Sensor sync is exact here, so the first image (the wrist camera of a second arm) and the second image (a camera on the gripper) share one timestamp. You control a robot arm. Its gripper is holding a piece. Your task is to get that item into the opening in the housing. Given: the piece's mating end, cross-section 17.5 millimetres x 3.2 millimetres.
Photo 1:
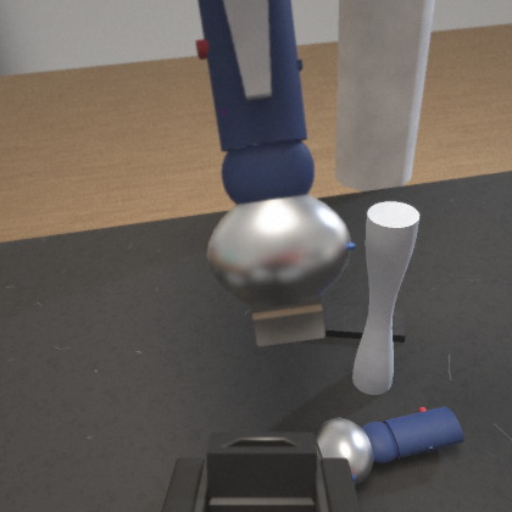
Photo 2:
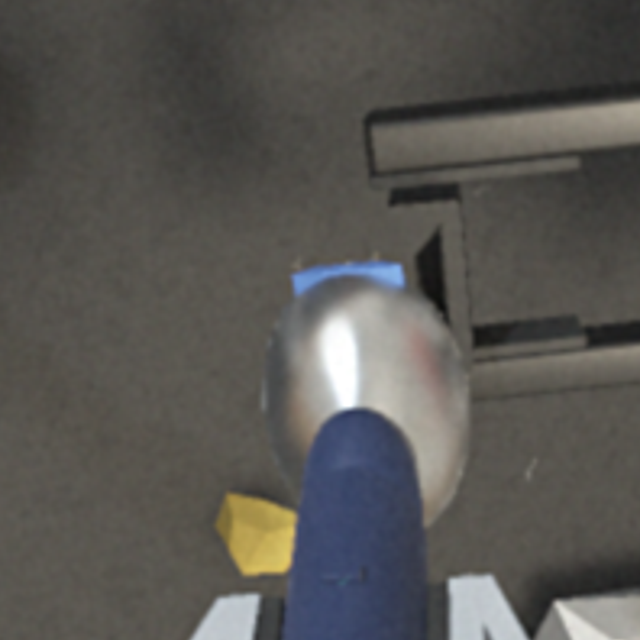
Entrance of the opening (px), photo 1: (261, 442)
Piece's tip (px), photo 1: (291, 340)
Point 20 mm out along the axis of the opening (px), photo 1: (261, 367)
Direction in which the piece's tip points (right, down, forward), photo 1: [0.14, 0.97, 0.20]
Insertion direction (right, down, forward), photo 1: [0.00, 0.98, 0.20]
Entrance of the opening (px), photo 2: (432, 292)
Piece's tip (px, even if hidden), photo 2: (372, 310)
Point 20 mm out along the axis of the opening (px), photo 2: (430, 344)
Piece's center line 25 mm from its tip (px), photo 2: (367, 417)
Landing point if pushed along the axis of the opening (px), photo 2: (379, 248)
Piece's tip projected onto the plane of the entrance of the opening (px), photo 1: (290, 428)
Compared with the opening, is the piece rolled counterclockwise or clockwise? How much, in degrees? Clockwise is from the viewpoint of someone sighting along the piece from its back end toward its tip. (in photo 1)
0.0°
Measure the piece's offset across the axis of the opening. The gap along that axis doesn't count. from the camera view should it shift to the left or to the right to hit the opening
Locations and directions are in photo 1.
to the left
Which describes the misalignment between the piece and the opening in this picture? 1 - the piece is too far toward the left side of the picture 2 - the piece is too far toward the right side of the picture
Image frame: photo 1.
2
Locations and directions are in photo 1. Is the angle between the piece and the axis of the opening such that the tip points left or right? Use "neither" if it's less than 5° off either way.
Right
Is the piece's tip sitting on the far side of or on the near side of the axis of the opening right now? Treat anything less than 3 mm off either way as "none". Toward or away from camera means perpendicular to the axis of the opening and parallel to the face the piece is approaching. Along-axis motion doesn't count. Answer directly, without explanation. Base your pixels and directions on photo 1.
Far side
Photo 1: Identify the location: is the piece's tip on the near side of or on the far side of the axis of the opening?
Far side
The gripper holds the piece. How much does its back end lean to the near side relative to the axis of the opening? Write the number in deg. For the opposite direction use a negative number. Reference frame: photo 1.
0.6
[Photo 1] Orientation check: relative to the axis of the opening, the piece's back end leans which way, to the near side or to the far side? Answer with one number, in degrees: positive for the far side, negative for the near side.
-0.6
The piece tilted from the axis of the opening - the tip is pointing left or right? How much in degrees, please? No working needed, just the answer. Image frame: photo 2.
1.9° left
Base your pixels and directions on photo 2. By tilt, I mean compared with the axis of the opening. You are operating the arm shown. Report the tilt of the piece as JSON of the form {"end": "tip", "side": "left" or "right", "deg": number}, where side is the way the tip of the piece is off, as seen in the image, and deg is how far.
{"end": "tip", "side": "left", "deg": 1.9}
